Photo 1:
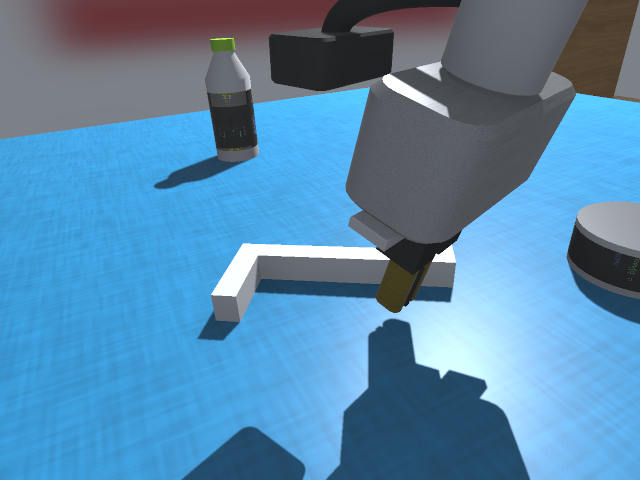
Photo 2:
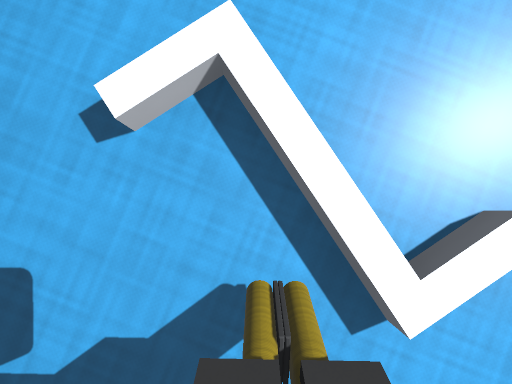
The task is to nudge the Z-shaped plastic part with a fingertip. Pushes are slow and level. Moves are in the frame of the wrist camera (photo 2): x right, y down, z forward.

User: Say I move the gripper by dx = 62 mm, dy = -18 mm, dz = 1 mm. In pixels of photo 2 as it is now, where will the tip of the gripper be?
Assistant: [421, 257]

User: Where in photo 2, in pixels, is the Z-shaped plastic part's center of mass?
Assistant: [312, 167]

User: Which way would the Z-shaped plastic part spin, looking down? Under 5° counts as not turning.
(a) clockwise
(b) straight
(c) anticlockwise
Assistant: c
